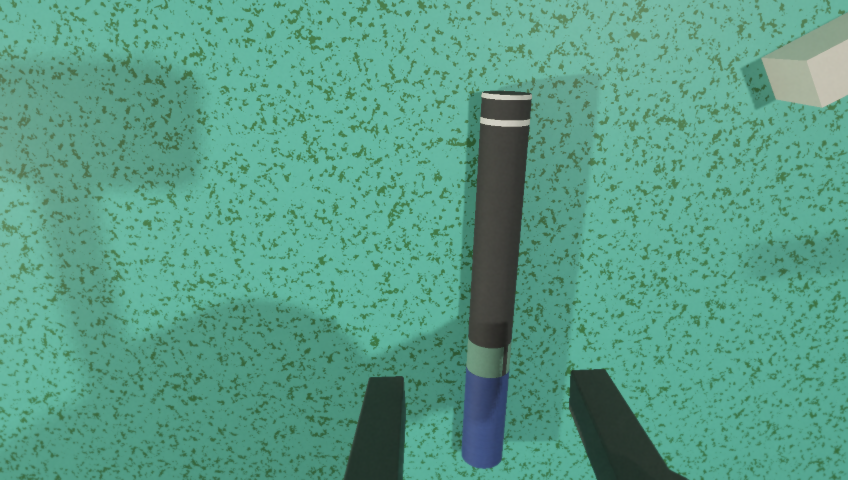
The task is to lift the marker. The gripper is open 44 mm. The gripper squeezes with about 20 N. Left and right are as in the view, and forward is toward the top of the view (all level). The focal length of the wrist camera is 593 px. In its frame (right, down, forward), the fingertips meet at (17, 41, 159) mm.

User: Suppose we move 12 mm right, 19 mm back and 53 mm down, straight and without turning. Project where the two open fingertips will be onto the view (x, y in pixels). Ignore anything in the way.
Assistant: (443, 356) and (564, 352)

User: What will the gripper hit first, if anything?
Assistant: Nothing

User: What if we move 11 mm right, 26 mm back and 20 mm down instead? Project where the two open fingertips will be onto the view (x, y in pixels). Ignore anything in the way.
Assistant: (441, 430) and (581, 425)

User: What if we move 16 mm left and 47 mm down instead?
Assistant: (363, 317) and (491, 312)

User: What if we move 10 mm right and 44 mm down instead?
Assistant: (438, 321) and (569, 316)

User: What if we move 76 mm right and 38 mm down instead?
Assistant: (638, 329) and (772, 324)

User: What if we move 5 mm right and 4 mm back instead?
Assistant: (422, 409) and (585, 403)
